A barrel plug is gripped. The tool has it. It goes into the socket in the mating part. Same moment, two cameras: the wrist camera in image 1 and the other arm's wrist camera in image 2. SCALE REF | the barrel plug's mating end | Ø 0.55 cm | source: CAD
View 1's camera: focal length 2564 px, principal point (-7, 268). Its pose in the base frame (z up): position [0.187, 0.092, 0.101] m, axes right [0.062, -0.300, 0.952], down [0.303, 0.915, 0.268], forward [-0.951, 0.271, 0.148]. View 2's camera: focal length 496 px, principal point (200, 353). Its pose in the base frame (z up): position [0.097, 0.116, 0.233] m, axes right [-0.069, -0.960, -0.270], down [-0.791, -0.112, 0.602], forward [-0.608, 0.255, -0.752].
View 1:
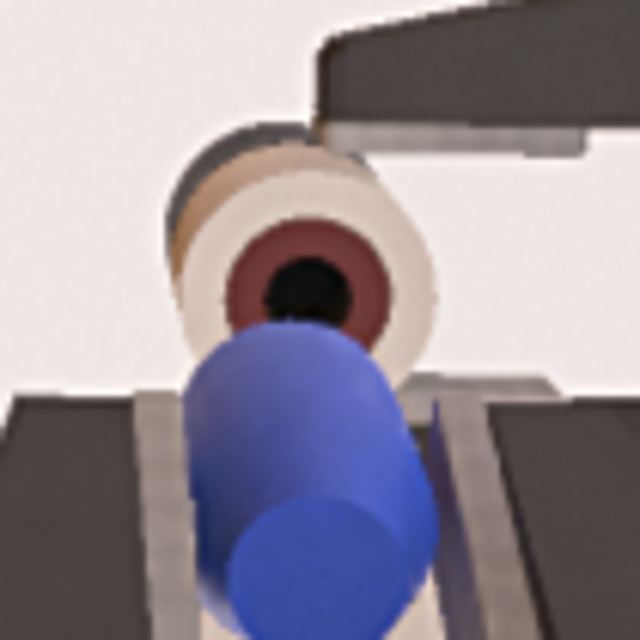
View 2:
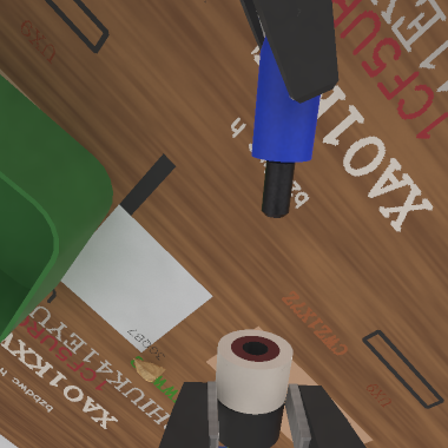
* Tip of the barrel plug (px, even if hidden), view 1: (276, 379)
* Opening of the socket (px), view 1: (308, 298)
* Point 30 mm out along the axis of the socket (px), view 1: (363, 414)
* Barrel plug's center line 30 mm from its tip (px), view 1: (310, 547)
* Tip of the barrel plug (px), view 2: (274, 215)
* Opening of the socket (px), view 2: (255, 348)
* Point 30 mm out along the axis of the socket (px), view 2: (271, 214)
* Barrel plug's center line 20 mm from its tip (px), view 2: (287, 103)
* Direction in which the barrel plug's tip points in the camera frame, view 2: [-0.04, 0.86, 0.51]
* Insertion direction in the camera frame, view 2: [-0.04, 0.84, 0.54]
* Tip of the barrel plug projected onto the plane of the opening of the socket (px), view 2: (259, 338)
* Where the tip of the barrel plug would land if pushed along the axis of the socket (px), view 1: (238, 274)
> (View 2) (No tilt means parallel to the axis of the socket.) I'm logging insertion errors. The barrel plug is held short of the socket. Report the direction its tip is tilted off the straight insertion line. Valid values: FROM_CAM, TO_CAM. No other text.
TO_CAM
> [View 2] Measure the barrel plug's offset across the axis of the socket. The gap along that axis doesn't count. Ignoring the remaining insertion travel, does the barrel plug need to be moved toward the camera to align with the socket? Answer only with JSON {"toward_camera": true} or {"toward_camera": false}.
{"toward_camera": true}
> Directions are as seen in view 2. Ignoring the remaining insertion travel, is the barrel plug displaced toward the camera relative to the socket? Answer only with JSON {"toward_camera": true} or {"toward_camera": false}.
{"toward_camera": false}
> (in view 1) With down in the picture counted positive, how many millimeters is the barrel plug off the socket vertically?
-1.6 mm
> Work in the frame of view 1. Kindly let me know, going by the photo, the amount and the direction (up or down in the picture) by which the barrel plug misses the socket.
Up, 1.6 mm
